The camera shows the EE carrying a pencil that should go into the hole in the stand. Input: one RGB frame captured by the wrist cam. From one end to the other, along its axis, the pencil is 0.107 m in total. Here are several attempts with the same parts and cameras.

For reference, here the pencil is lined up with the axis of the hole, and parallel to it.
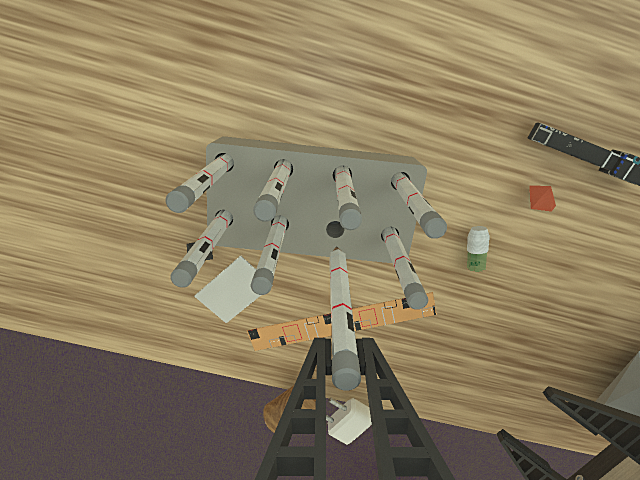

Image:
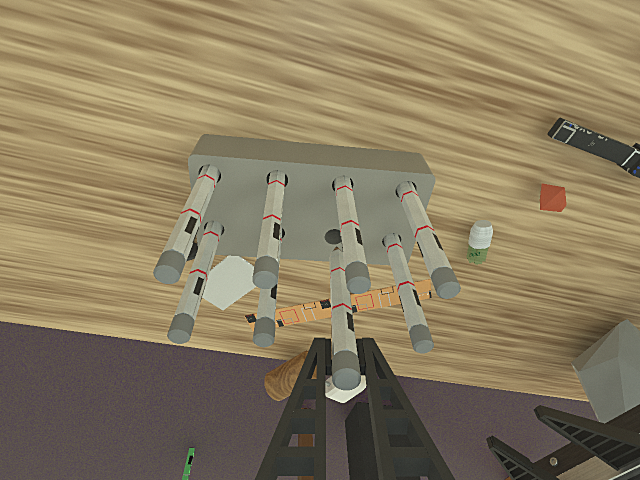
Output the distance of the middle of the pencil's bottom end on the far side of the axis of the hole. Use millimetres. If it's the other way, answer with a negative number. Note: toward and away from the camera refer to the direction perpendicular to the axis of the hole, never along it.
-2
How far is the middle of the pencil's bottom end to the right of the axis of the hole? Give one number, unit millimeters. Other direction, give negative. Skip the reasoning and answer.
1
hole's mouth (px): [334, 236]
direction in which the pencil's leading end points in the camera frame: [0.01, -0.40, 0.92]

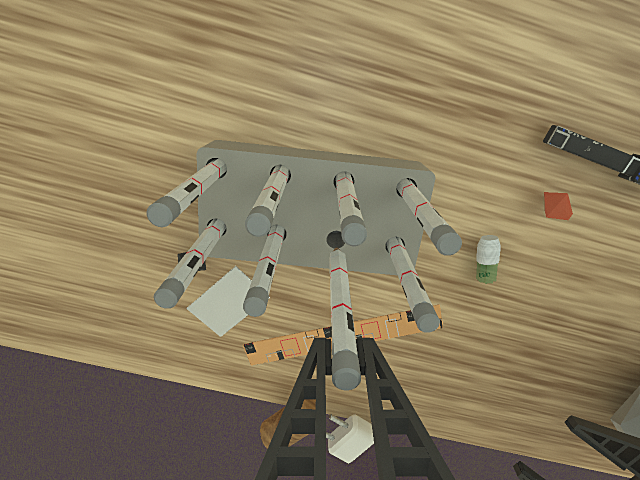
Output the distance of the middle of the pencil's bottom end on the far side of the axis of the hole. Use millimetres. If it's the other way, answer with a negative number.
1
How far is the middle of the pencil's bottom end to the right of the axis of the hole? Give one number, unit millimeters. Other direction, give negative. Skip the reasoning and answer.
0
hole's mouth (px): [336, 239]
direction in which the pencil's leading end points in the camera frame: [0.01, -0.39, 0.92]

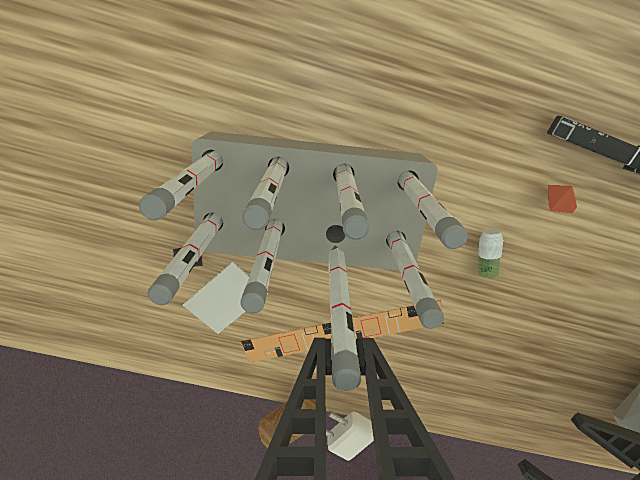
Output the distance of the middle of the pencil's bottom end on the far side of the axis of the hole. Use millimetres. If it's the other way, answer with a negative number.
5
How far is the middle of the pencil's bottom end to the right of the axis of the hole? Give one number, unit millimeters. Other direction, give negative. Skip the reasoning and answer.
-1
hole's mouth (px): [335, 234]
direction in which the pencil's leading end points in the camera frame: [0.00, -0.41, 0.91]

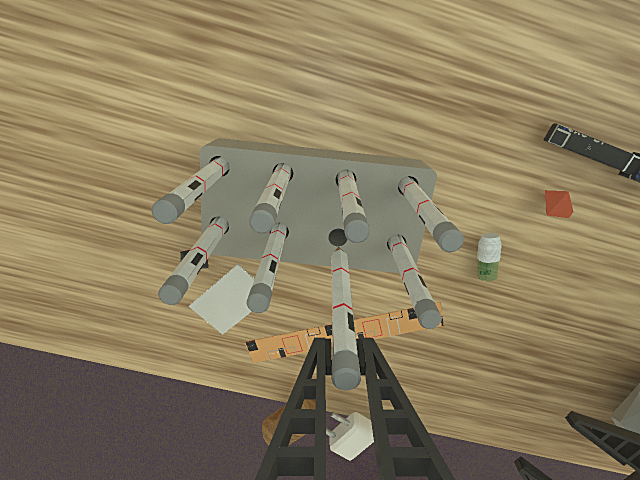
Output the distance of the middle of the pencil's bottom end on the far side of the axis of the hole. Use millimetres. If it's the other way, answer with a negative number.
1
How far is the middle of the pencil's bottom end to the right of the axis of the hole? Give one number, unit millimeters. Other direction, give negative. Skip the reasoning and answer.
0
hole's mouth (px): [338, 237]
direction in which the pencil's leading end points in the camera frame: [0.02, -0.39, 0.92]

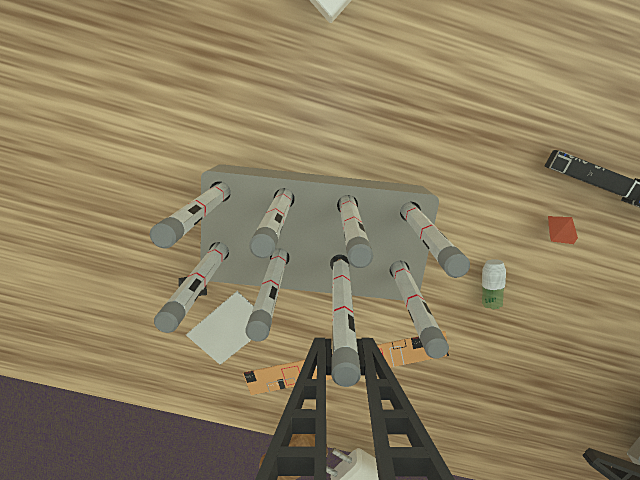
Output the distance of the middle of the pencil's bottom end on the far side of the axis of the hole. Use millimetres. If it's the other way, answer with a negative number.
-4
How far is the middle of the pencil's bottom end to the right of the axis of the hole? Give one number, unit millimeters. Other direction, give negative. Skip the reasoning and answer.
1
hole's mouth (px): [339, 263]
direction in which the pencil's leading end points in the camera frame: [0.03, -0.31, 0.95]

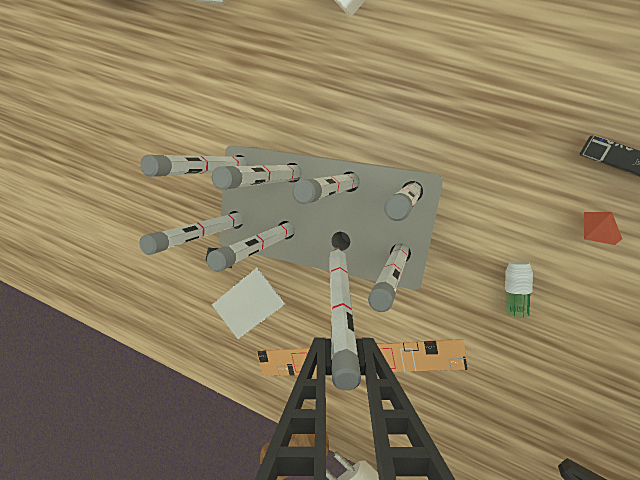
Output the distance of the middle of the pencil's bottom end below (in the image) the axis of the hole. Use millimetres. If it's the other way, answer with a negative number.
2
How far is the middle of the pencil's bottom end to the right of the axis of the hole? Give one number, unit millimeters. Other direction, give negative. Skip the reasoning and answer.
0
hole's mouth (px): [340, 241]
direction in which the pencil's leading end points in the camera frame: [0.01, -0.40, 0.92]

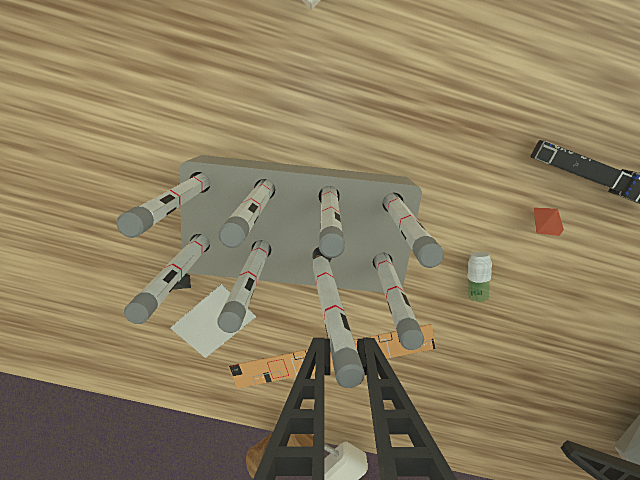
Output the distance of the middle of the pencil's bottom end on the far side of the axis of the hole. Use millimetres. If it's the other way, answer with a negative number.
-1
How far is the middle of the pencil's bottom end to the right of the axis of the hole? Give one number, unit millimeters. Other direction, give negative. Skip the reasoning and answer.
-3
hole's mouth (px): [322, 255]
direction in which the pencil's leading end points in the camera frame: [-0.11, -0.34, 0.93]
